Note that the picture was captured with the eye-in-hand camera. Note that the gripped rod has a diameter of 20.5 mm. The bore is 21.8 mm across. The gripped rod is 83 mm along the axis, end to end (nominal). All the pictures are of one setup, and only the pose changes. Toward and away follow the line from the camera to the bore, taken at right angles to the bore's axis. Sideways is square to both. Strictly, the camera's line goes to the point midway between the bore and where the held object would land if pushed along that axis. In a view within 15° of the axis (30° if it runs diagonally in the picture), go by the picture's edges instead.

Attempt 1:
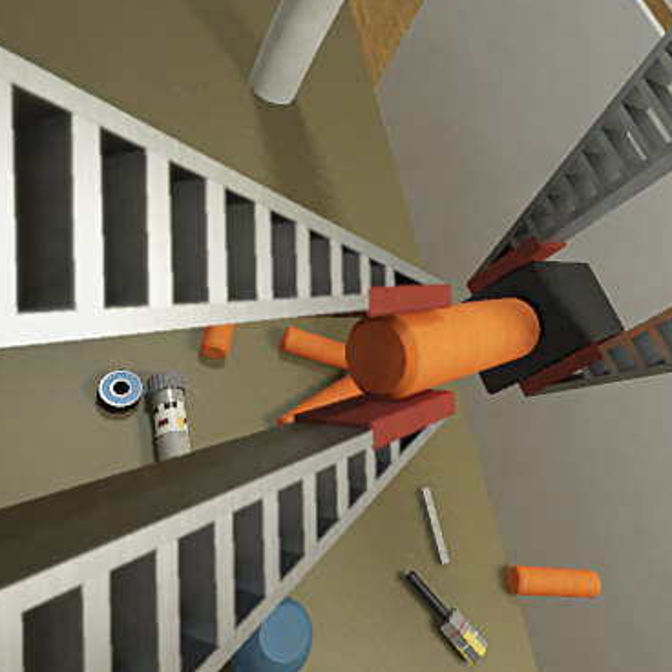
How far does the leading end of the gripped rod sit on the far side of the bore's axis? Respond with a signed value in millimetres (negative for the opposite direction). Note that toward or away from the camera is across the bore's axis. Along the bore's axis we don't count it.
-6.0
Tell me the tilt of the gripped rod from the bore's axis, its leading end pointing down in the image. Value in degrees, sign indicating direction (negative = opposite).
0
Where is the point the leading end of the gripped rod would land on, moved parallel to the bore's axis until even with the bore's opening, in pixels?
[529, 324]
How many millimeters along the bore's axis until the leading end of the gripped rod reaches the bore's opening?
16.6 mm

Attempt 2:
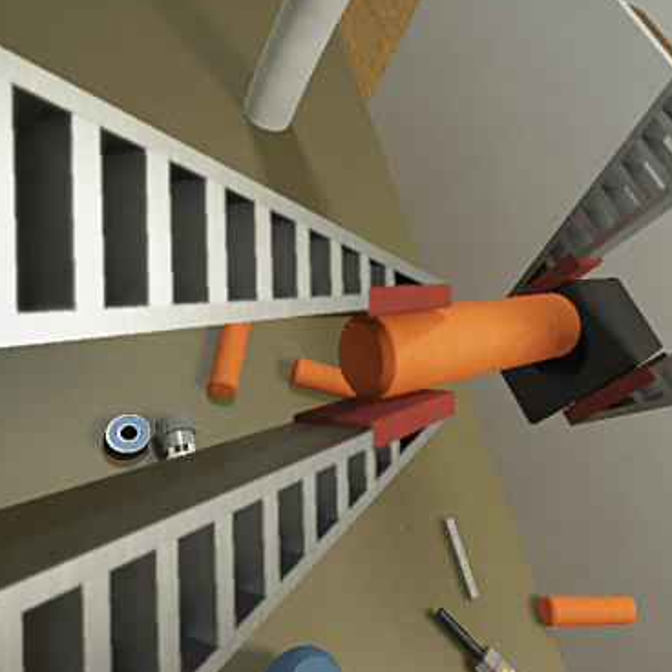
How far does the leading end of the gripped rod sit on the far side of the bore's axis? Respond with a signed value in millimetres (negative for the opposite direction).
-7.3
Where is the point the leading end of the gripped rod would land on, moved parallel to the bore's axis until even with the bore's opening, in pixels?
[566, 321]
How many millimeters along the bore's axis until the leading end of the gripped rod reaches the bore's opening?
12.4 mm

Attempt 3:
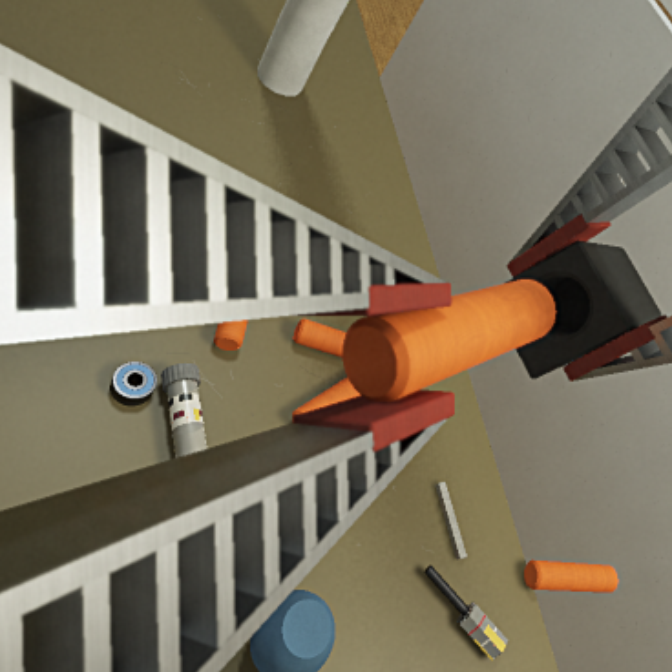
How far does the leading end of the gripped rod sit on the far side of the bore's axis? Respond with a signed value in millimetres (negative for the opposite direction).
4.1
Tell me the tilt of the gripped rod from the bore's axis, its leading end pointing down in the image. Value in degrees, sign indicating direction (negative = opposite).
-4
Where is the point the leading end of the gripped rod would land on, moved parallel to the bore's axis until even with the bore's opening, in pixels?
[547, 305]
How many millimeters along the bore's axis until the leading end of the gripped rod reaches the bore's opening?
19.1 mm

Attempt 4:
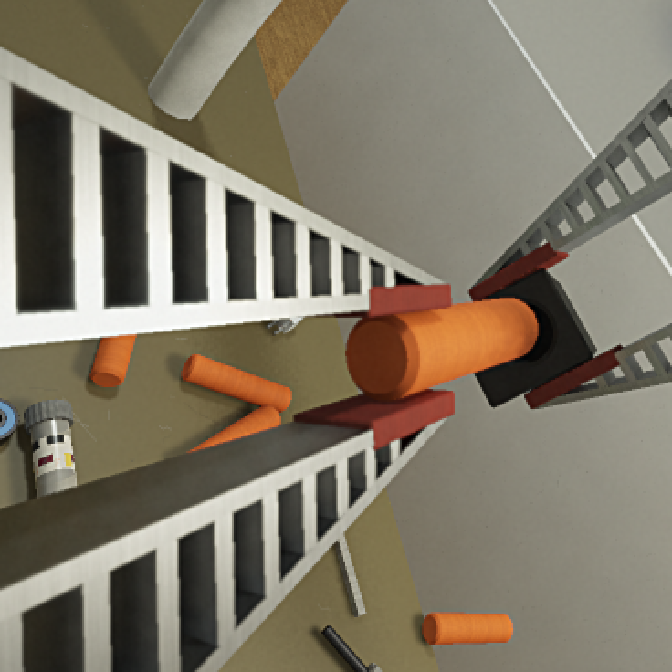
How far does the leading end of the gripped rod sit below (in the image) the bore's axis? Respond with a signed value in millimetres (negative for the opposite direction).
-1.8
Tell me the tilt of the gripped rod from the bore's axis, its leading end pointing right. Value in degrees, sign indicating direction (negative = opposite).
13
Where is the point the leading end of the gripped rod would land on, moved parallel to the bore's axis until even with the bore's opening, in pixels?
[516, 327]
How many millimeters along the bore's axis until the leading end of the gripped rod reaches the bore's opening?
Can't tell exactly from nearly end-on: about 0 to 20 mm. A side view would help.

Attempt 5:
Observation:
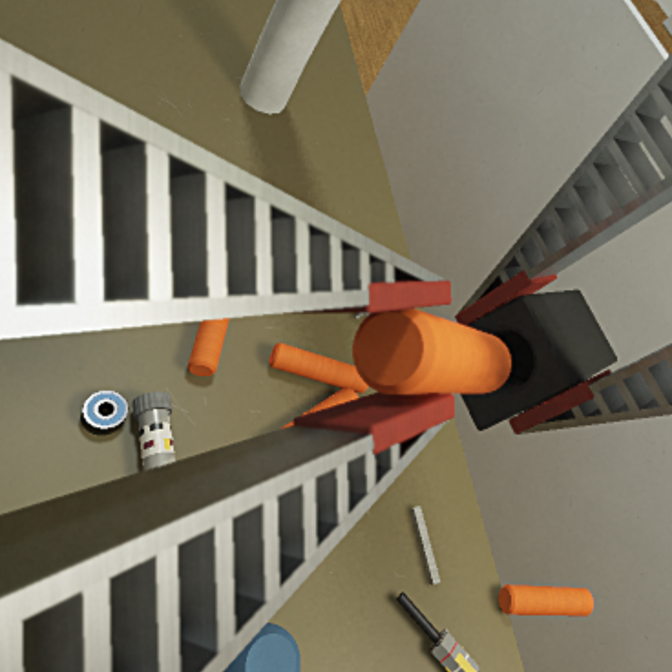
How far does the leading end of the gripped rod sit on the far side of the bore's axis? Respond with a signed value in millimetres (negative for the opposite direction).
2.9
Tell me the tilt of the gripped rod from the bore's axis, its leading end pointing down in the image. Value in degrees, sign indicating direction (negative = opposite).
7
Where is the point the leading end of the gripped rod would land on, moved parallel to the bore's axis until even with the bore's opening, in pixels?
[496, 359]
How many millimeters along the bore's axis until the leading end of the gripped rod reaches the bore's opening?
11.2 mm

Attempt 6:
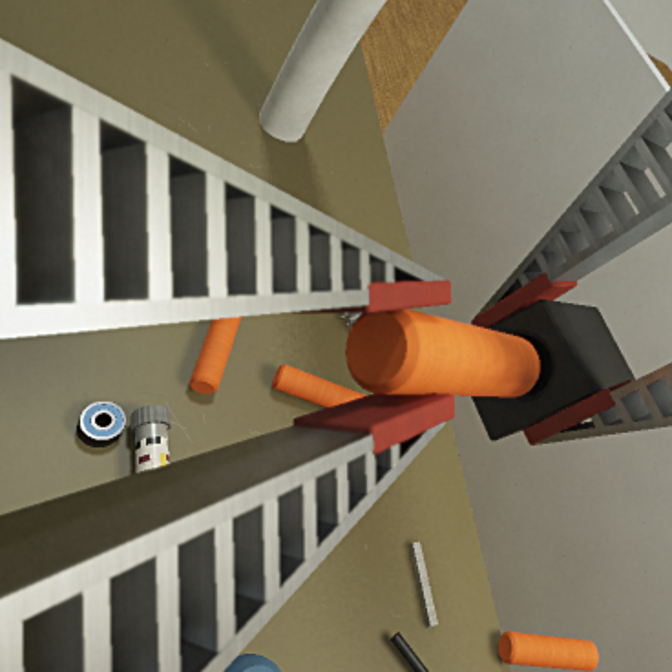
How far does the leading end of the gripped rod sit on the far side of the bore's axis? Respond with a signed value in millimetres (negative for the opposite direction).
0.3
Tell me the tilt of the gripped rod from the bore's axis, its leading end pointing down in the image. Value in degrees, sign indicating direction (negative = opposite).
5
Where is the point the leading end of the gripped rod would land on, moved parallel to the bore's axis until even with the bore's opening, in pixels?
[519, 365]
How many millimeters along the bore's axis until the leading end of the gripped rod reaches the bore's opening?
6.3 mm

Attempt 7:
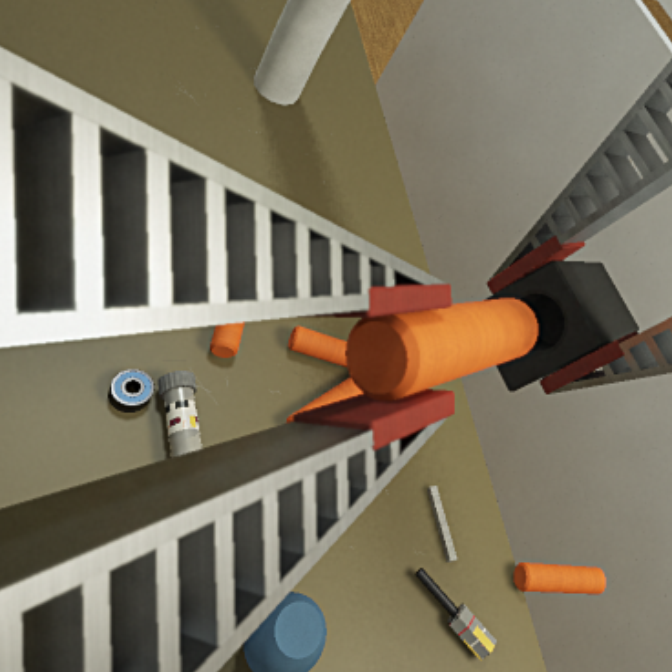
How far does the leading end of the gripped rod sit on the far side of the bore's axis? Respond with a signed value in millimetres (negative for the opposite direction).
0.0
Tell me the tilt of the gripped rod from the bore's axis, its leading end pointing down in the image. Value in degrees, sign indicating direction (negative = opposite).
0
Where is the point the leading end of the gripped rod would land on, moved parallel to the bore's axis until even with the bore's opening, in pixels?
[535, 322]
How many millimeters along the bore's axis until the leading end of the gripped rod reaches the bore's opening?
24.4 mm

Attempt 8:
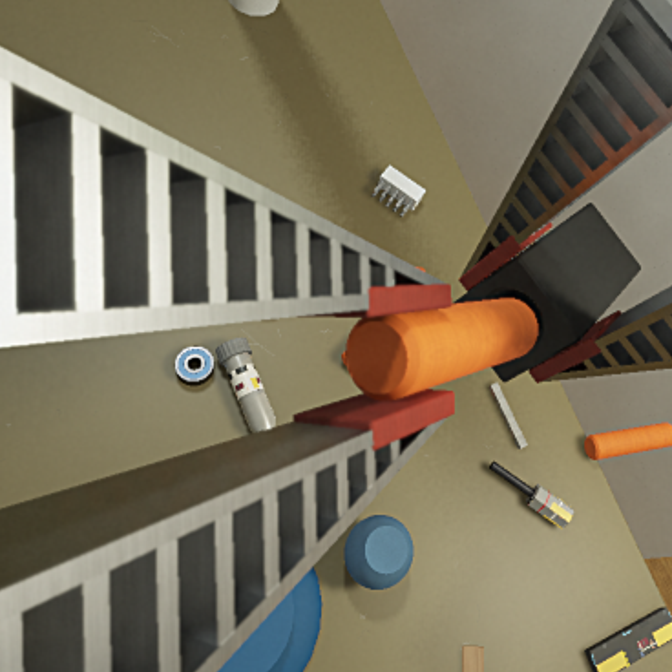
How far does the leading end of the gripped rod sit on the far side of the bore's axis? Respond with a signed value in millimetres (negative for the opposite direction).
-5.8
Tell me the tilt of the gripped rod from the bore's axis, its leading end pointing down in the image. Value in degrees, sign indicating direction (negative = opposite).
11
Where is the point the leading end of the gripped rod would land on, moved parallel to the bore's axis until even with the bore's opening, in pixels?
[525, 314]
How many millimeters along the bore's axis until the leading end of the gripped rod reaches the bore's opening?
11.6 mm
